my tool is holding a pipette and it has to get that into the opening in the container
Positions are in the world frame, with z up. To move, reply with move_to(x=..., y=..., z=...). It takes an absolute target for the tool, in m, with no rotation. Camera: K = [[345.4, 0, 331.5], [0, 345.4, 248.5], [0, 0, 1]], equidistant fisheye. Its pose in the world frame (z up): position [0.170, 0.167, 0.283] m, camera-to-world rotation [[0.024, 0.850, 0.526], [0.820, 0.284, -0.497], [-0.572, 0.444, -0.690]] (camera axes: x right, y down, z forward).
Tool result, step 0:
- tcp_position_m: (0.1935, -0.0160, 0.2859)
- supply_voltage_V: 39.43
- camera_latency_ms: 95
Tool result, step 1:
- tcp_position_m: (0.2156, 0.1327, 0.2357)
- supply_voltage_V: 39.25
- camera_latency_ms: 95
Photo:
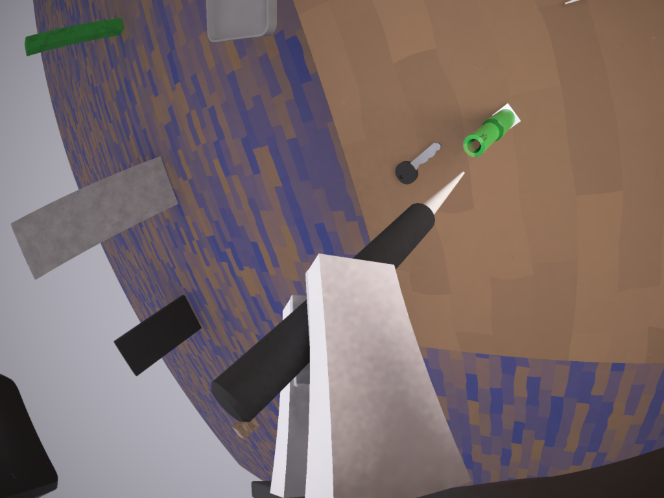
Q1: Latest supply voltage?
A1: 39.25 V

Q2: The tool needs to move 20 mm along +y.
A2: move_to(x=0.2156, y=0.1527, z=0.2357)
